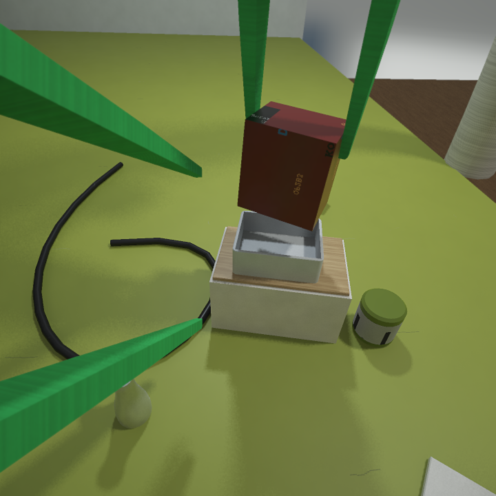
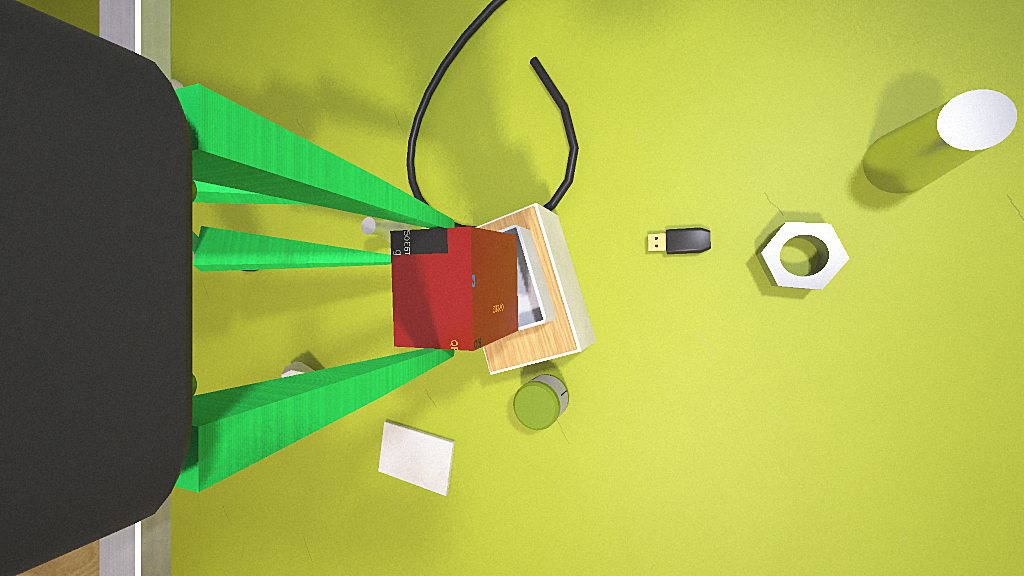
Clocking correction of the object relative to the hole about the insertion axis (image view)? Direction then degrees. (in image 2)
CCW 17 deg
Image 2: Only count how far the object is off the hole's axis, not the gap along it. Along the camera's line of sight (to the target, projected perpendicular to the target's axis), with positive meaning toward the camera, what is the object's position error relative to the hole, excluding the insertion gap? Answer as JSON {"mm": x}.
{"mm": 3}
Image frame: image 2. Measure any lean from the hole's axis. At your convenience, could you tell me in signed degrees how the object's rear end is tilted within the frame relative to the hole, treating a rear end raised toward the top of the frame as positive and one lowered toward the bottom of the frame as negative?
-3°
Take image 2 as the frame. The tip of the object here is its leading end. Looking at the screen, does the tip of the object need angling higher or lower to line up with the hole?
Lower
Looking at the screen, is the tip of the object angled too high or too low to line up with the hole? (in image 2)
Too high
